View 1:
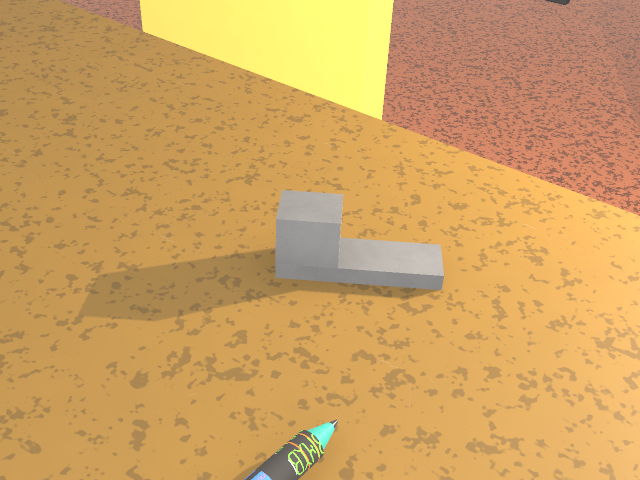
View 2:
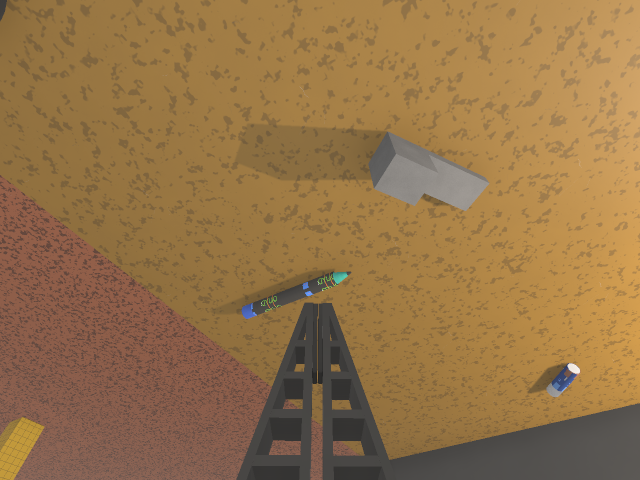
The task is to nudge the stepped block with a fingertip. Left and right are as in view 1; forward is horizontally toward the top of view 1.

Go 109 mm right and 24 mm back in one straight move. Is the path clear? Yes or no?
Yes
